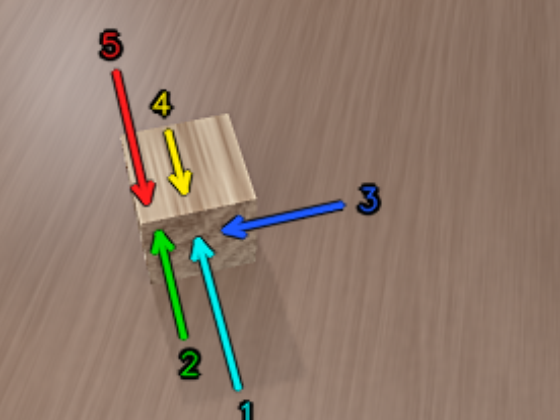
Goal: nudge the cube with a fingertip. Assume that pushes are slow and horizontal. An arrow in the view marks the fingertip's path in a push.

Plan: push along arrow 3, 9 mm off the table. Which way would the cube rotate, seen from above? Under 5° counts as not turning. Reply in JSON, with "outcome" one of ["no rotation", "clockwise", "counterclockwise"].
{"outcome": "clockwise"}

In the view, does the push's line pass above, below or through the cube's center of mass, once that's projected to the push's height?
Below it

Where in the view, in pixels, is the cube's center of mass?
(189, 199)

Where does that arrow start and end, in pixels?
From (341, 205) to (225, 230)
